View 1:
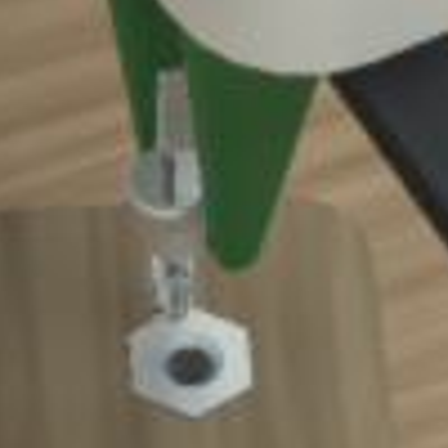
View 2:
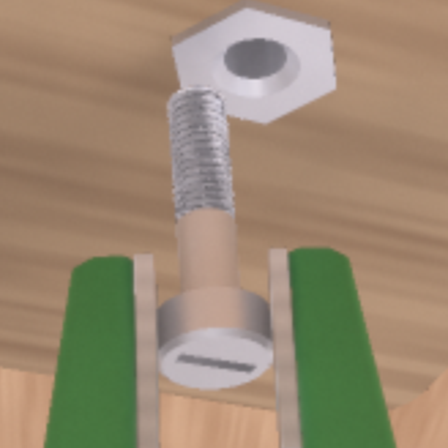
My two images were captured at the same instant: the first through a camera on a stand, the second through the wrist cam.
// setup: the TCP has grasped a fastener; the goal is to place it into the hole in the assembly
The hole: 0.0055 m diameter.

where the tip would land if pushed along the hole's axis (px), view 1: (170, 325)
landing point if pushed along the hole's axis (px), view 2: (194, 68)
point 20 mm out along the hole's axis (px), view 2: (271, 258)

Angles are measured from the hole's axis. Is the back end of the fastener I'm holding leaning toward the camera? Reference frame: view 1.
Yes.

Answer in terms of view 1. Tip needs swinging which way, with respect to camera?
Toward the camera.
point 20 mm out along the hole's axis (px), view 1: (193, 258)
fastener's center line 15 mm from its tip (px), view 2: (207, 249)
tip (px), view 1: (170, 306)

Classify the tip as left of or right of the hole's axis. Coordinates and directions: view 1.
left

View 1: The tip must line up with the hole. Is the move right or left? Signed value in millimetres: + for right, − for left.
+2.4

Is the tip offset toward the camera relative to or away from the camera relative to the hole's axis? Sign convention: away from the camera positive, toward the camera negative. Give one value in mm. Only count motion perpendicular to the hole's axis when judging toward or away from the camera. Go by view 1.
+4.8
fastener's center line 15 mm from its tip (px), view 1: (169, 233)
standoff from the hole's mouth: 3.7 mm
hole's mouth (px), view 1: (190, 360)

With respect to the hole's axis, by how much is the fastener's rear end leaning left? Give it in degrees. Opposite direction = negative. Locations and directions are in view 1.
+1

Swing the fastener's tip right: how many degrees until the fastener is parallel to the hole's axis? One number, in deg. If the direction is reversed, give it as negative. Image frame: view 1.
-1
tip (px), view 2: (196, 101)
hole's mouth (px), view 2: (256, 68)

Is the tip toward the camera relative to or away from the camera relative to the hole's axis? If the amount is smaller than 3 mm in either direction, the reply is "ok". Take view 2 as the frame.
ok
